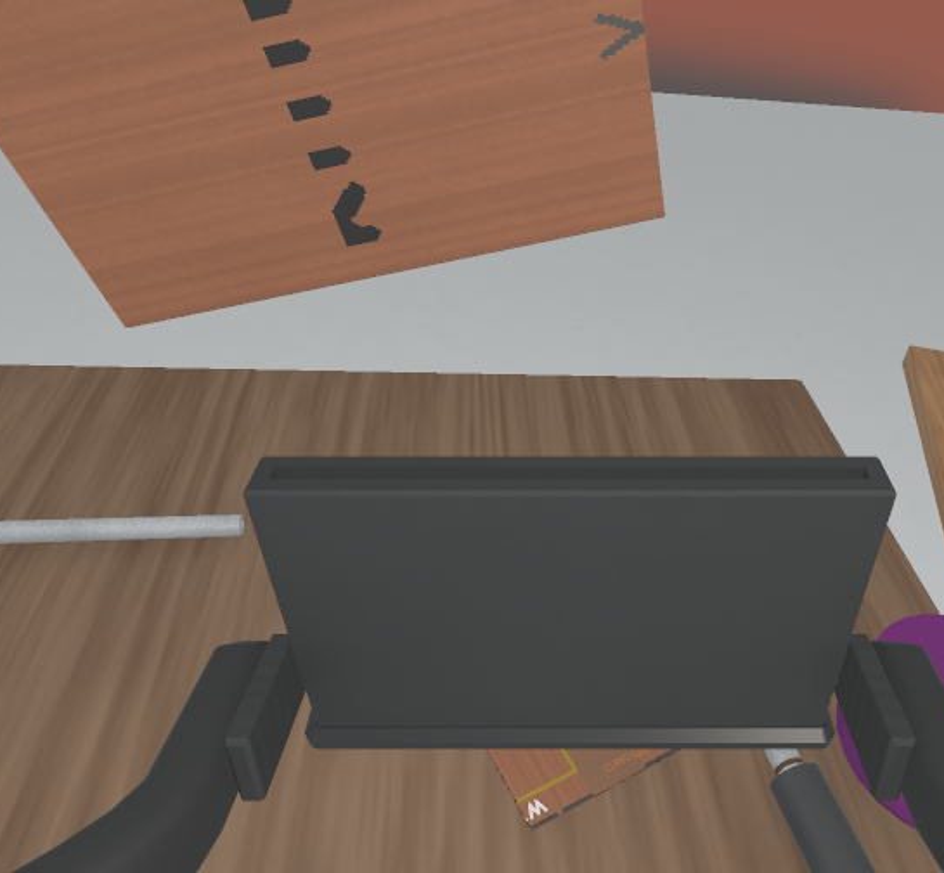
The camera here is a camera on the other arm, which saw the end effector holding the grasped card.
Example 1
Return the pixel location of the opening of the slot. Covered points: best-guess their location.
(569, 473)
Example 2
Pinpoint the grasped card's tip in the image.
(390, 272)
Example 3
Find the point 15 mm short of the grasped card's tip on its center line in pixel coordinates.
(331, 122)
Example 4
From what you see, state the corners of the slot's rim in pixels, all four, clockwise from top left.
(281, 467), (858, 467), (863, 479), (275, 479)
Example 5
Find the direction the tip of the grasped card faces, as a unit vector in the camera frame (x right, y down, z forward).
[0.18, 0.71, 0.68]
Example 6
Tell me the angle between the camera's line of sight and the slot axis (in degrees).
51
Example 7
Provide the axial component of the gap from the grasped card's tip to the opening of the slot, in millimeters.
13
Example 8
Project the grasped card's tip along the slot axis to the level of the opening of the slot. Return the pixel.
(406, 384)
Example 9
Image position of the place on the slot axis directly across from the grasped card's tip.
(569, 351)
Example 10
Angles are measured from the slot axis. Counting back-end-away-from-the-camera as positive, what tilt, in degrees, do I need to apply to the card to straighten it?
6 degrees
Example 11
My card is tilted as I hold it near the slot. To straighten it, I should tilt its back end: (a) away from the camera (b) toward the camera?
a
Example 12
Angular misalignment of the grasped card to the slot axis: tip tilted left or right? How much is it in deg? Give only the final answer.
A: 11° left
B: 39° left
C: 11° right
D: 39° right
C
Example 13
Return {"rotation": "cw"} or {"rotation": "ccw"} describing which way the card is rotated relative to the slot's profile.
{"rotation": "ccw"}
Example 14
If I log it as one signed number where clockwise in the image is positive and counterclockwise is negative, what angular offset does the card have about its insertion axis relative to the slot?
-4°
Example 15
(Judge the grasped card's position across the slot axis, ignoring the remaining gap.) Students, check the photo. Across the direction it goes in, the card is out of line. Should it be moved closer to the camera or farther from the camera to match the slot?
Closer
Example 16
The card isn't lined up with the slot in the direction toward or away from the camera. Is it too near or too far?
Too far
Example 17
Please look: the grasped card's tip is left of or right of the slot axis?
left
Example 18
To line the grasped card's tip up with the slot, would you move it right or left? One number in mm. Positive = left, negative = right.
-15
